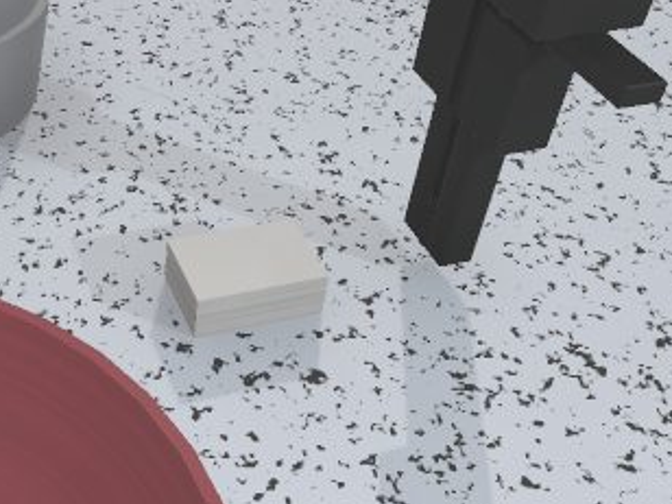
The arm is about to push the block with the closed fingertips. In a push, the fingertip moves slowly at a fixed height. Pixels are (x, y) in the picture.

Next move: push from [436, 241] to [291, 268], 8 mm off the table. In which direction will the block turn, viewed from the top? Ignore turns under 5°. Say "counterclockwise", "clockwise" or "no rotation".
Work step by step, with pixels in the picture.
In the picture, it goes mostly left.
The center of mass is at [244, 276].
The push's line passes through the center of mass.
Pushing left, through the center of mass, slides it with almost no turn.
Answer: no rotation
